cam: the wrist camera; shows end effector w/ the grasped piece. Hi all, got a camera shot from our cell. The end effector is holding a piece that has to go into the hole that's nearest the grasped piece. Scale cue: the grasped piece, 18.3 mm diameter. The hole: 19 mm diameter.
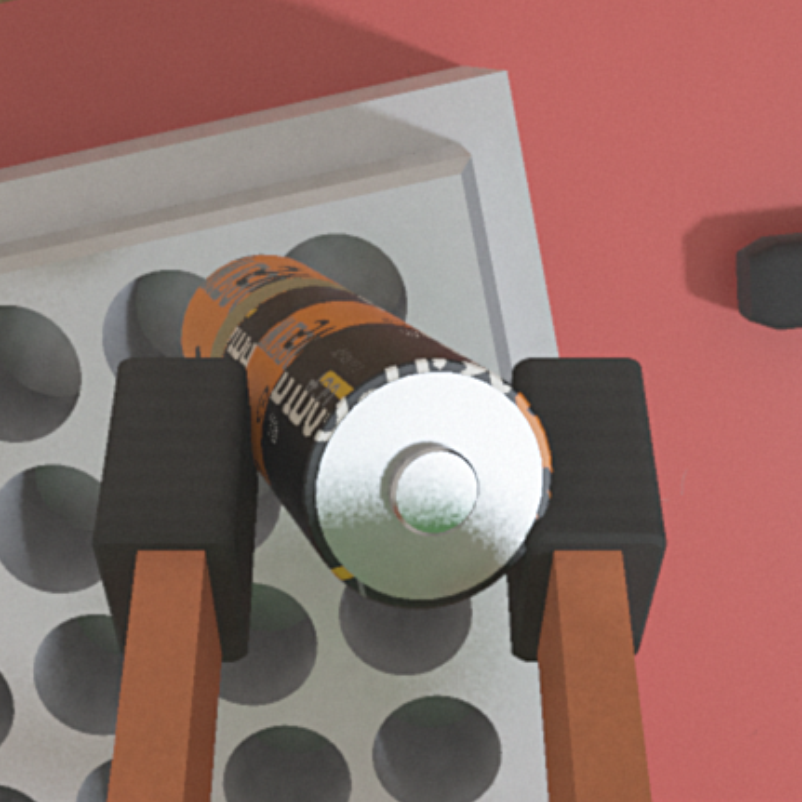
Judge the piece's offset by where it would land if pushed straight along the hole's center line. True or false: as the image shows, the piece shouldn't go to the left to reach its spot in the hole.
True

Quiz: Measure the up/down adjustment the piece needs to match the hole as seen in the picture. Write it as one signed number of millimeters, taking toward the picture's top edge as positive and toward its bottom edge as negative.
-2 mm

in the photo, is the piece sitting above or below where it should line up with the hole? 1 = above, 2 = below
1

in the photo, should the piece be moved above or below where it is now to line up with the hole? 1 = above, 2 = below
2

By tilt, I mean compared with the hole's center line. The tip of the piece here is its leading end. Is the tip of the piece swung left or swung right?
It's swung left.
